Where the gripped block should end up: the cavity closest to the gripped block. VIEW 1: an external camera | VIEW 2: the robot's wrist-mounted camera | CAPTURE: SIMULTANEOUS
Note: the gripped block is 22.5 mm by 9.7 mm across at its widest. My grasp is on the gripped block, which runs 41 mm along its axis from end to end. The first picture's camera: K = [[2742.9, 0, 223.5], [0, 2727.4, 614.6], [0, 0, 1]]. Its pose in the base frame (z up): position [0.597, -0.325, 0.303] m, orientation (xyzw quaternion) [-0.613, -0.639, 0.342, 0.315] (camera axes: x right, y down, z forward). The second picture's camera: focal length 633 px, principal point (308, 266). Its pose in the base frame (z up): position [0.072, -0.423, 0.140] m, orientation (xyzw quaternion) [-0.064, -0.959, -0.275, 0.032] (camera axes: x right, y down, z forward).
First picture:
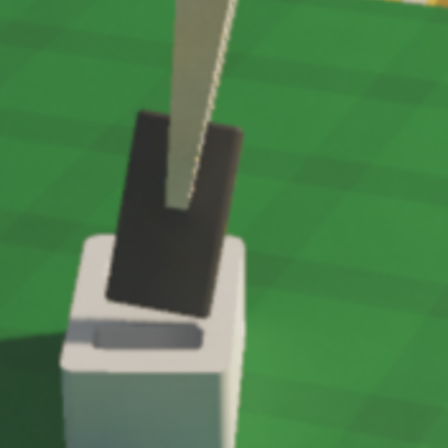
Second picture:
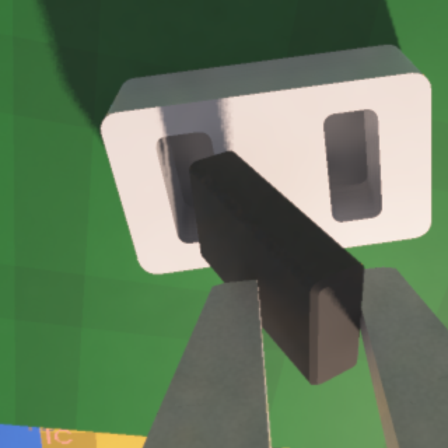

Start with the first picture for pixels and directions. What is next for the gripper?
Swing the gripped block's back end 12° left and 27° toward the camera, pivoting on its tip. Roll it 3° counterclockwise, as seen from its back end. Shift the gripped block 2.0 mm left and 4.0 mm toward the camera. Then push it straight in.
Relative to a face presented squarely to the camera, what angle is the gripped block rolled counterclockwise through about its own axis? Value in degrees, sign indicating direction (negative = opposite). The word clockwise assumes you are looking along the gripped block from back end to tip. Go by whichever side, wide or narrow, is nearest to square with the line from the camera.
-5
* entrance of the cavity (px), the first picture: (148, 338)
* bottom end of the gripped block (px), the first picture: (156, 310)
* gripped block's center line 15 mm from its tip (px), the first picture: (169, 240)
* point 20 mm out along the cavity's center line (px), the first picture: (145, 253)
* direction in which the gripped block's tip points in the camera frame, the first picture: [-0.18, 0.98, 0.13]
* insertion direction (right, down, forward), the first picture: [0.02, 0.82, 0.57]
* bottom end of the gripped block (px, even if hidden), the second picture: (215, 204)
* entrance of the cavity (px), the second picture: (193, 190)
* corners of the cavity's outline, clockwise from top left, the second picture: (153, 138), (209, 130), (230, 237), (179, 245)
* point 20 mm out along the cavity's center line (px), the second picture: (187, 239)
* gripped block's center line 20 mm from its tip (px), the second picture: (269, 259)
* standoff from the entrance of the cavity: 4.3 mm
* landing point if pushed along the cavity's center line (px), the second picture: (216, 195)
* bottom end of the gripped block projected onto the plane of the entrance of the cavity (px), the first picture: (157, 328)
